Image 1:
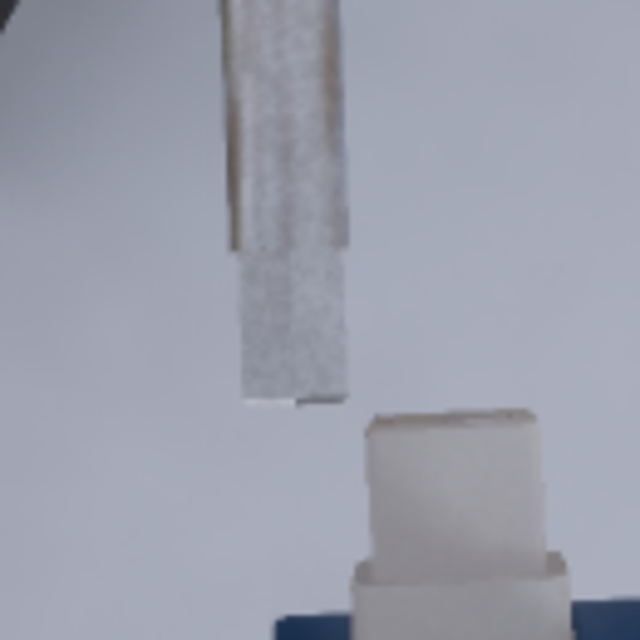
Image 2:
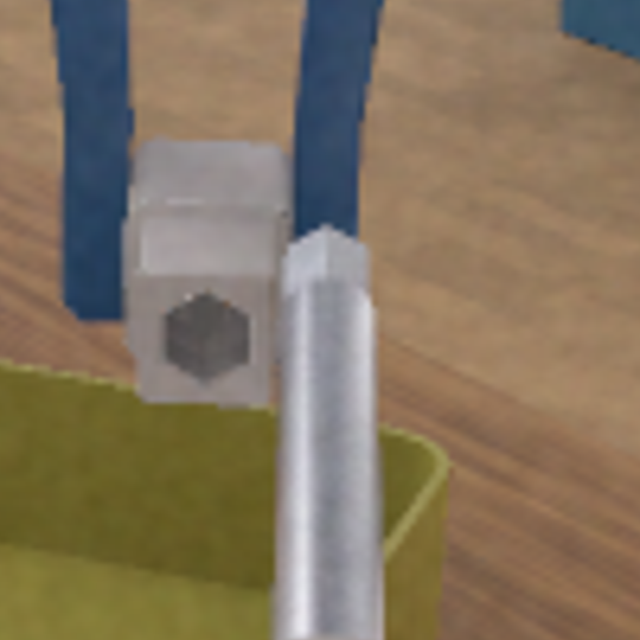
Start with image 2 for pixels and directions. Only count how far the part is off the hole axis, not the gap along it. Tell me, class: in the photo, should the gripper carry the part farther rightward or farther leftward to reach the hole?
It should carry it farther leftward.

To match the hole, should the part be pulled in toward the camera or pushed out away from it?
Pushed out

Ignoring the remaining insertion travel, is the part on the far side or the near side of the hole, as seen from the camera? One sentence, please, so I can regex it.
It is on the near side.

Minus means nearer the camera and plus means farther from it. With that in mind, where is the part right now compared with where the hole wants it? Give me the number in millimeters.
-8 mm
